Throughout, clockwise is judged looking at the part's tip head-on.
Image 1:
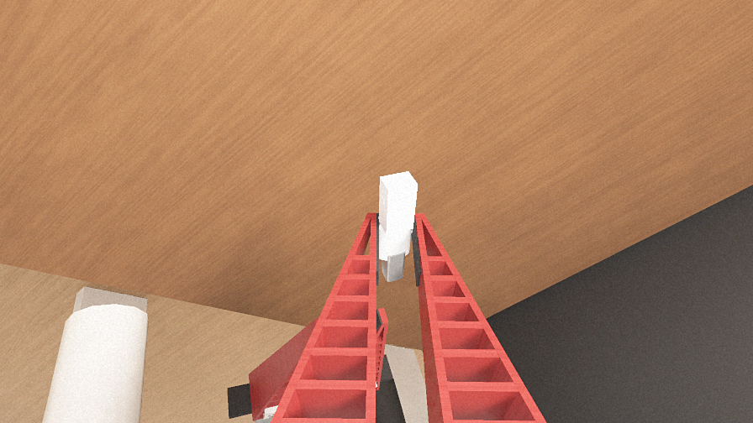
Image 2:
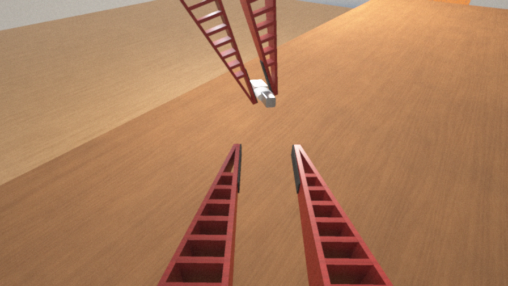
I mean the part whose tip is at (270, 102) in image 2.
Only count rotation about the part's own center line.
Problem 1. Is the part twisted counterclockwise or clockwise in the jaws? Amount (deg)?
Clockwise, 20°
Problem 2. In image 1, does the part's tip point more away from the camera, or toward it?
Away
